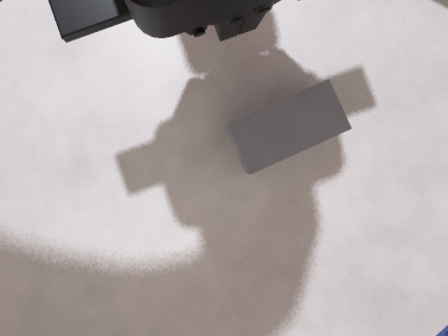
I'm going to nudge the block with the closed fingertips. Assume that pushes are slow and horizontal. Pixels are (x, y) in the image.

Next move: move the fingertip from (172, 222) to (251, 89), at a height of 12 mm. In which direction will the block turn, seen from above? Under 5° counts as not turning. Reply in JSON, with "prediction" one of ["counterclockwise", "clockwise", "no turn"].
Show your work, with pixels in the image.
In the image, it goes mostly up.
The center of mass is at (285, 127).
The push's line passes left of the center of mass.
Pushing up, left of the center of mass, turns it clockwise.
Answer: {"prediction": "clockwise"}
